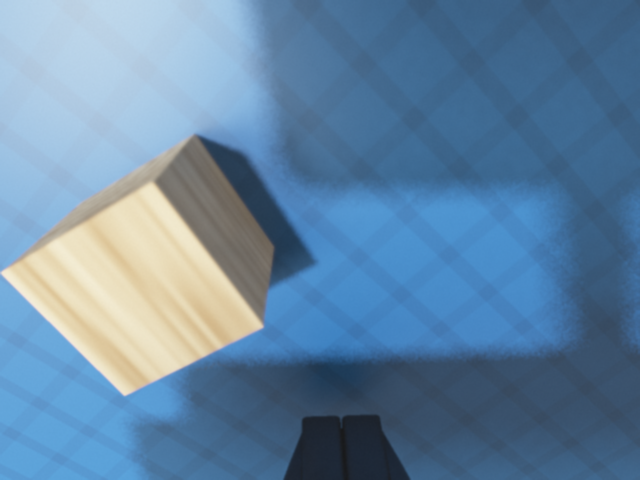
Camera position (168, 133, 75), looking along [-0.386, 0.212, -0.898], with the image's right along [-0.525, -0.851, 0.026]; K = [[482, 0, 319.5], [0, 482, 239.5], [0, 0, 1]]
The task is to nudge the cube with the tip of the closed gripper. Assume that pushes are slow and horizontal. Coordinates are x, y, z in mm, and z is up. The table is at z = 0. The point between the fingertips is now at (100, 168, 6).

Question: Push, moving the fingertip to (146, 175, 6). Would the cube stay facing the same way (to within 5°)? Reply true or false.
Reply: false

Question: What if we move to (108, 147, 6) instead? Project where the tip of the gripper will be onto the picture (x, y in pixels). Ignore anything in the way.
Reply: (417, 357)
